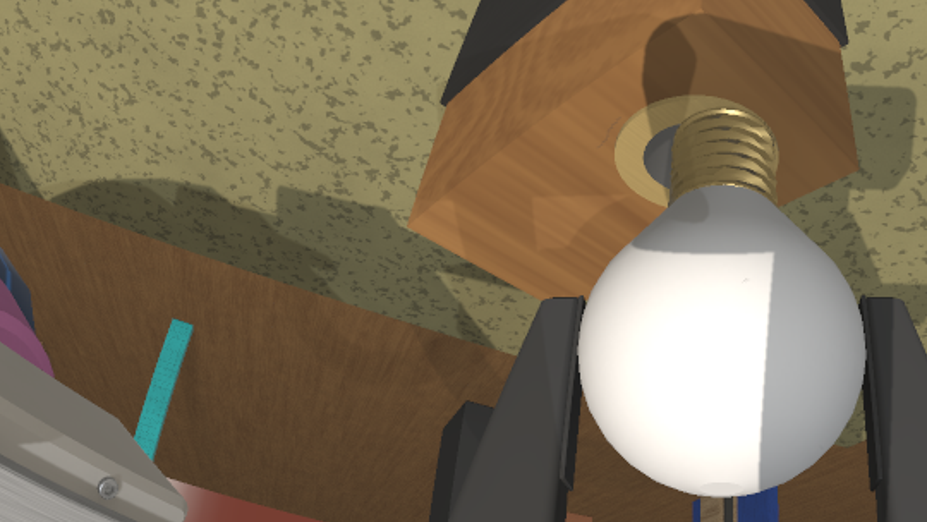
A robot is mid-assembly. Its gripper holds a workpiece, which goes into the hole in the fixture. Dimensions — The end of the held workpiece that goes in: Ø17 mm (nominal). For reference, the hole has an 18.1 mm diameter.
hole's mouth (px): [696, 160]
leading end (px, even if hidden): [723, 141]
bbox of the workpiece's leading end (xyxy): [676, 107, 770, 172]
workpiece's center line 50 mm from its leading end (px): [721, 428]
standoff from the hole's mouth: 0 mm
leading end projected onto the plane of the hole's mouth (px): [723, 140]
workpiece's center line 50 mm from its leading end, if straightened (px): [720, 428]
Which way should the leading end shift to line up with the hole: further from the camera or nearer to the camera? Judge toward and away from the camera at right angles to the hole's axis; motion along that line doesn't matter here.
further
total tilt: 0°
